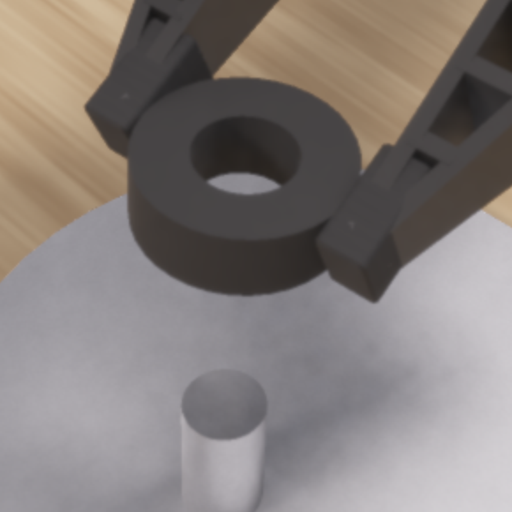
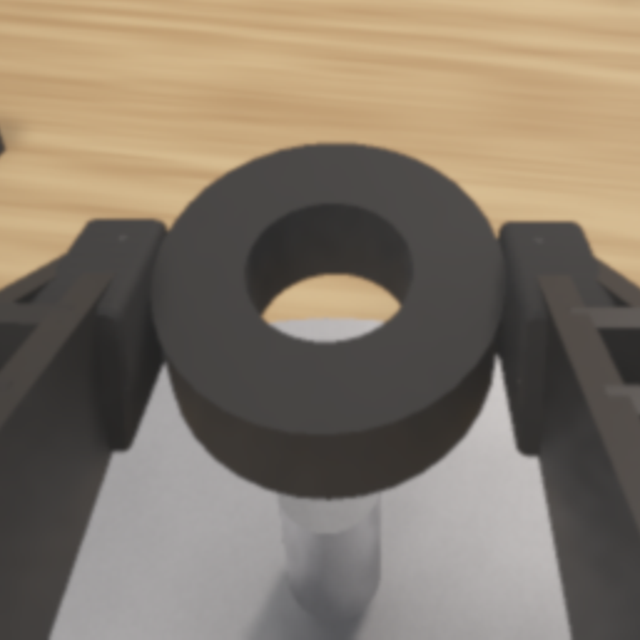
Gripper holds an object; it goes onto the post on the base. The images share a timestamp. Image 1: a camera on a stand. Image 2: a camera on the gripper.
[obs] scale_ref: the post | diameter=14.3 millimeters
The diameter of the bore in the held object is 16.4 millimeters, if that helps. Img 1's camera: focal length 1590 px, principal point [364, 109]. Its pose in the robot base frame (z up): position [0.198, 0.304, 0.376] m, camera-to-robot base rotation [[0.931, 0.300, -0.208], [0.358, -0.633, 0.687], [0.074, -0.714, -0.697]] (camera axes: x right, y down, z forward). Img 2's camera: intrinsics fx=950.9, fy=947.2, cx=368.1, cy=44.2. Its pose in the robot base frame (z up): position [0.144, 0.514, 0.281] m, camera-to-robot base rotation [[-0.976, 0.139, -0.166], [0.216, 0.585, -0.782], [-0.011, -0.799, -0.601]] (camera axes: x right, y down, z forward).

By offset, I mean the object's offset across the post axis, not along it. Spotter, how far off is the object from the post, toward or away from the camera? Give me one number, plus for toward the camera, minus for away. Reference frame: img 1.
-7 mm

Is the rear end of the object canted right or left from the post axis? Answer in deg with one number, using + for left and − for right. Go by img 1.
-2

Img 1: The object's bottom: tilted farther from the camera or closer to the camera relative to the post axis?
closer

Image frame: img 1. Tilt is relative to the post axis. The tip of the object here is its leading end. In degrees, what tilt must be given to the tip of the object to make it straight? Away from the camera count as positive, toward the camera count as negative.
+2°

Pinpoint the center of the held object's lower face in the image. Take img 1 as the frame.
[241, 211]

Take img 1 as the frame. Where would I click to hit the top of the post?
[224, 404]

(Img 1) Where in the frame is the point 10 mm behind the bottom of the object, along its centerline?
[245, 164]

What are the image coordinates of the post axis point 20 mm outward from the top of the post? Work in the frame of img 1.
[226, 330]

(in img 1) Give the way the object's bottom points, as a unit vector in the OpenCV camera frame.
[-0.10, 0.74, 0.67]

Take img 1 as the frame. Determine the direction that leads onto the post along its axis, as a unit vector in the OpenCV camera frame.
[-0.07, 0.71, 0.70]

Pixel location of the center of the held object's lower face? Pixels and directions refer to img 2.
[333, 338]

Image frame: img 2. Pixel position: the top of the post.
[328, 480]

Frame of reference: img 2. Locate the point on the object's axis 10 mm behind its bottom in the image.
[329, 281]

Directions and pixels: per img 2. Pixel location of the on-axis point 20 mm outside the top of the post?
[322, 396]

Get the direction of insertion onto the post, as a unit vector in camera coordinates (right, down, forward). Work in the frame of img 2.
[0.01, 0.80, 0.60]

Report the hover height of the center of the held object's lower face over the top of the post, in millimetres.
41 mm

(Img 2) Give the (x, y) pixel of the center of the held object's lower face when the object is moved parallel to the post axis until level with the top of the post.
[343, 528]

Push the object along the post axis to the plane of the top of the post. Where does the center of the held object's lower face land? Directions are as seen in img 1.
[236, 372]
